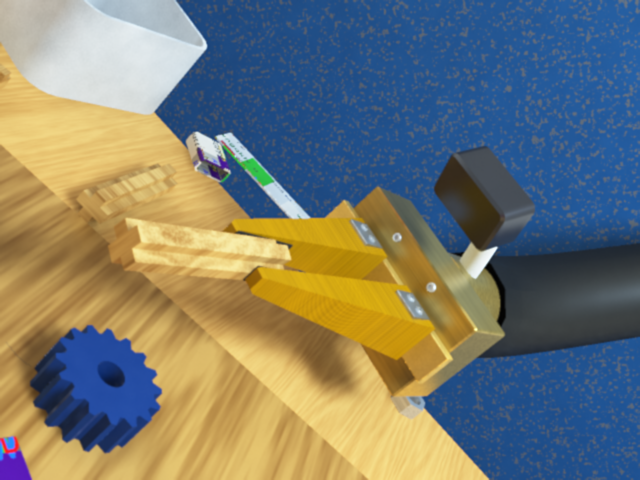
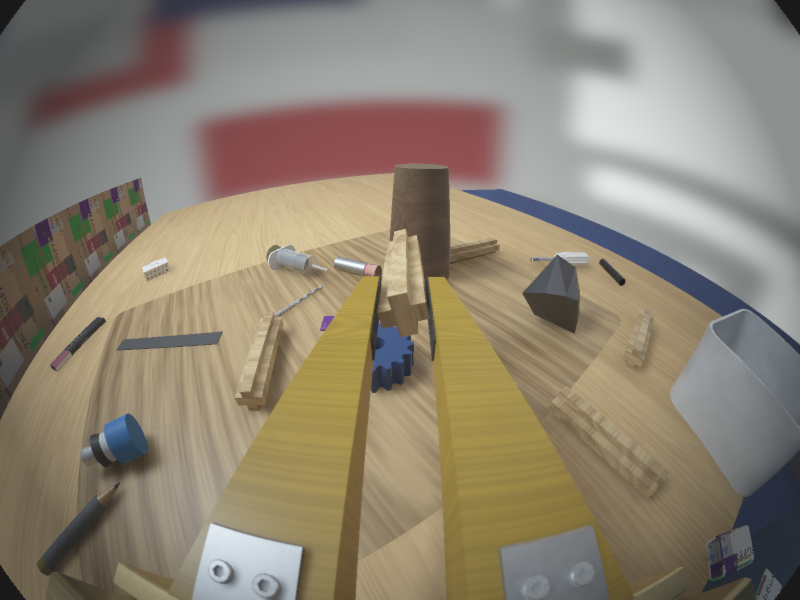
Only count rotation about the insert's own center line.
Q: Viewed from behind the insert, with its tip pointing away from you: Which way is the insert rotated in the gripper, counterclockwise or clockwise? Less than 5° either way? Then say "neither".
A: counterclockwise
